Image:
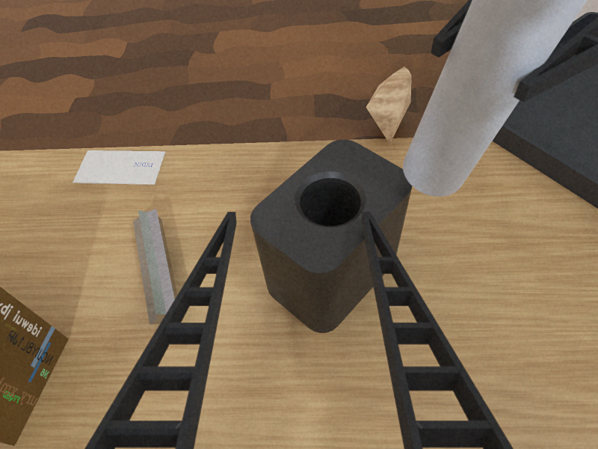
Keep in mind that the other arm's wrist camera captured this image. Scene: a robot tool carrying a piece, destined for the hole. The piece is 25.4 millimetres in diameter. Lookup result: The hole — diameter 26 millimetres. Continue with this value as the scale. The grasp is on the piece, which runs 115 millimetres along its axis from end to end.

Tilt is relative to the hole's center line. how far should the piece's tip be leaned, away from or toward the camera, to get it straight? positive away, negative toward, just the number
-5°
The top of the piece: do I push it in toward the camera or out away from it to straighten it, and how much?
Out away from the camera, 5 degrees
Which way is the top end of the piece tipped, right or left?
It's tipped right.
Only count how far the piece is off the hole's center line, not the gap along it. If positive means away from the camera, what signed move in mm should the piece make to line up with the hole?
-15 mm
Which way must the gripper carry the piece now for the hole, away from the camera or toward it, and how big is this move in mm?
Toward the camera, 15 mm.
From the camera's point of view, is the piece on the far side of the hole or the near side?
The far side
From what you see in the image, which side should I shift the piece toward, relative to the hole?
The left
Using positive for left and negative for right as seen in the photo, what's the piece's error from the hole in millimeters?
-40 mm
